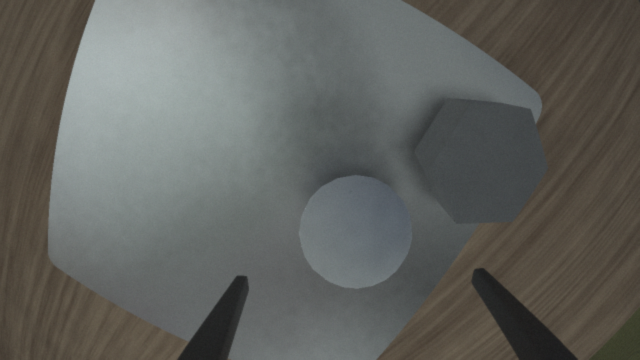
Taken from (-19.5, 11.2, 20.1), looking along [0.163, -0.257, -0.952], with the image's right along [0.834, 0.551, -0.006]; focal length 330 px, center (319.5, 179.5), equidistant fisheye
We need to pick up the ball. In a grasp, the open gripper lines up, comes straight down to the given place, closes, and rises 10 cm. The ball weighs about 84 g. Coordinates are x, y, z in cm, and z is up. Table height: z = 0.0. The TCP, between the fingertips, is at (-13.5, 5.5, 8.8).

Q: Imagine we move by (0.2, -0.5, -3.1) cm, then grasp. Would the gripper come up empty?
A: Yes
